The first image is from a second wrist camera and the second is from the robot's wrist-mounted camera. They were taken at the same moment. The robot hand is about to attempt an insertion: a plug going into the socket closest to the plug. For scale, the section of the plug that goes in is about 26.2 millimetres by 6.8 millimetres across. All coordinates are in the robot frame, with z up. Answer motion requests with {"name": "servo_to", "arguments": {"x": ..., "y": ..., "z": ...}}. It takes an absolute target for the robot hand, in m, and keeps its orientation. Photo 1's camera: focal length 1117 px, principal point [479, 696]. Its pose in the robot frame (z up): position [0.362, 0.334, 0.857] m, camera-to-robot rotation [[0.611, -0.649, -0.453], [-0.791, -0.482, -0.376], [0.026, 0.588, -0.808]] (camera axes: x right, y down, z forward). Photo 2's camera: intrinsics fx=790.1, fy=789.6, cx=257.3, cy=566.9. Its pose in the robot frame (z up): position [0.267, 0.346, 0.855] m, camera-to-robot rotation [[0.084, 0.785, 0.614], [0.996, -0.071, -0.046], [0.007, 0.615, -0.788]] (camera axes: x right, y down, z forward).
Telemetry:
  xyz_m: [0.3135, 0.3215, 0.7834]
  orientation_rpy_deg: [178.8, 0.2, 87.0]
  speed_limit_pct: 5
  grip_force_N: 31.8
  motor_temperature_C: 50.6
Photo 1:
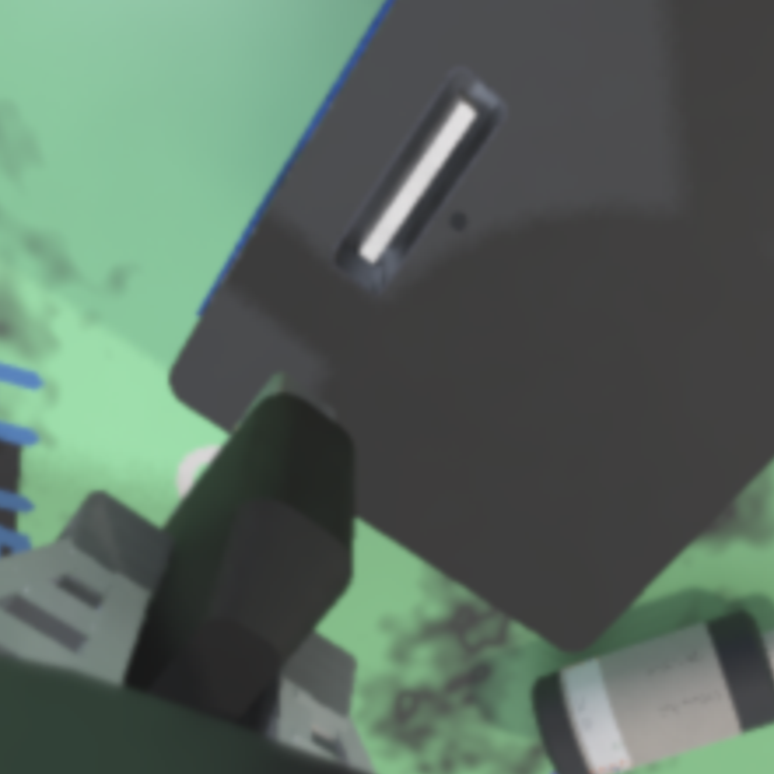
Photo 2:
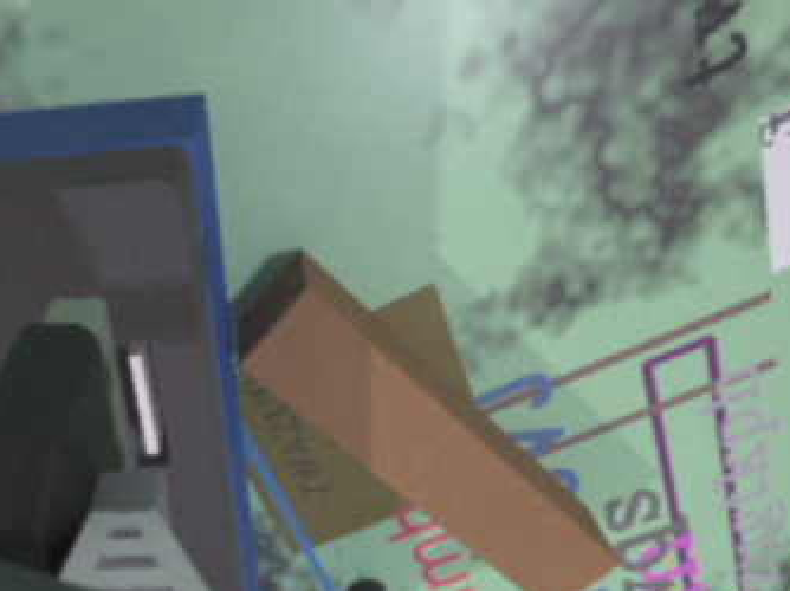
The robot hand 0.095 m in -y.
{"name": "servo_to", "arguments": {"x": 0.3135, "y": 0.2265, "z": 0.7834}}

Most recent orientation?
[178.8, 0.2, 87.0]

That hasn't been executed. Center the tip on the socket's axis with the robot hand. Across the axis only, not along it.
{"name": "servo_to", "arguments": {"x": 0.3384, "y": 0.3187, "z": 0.7834}}
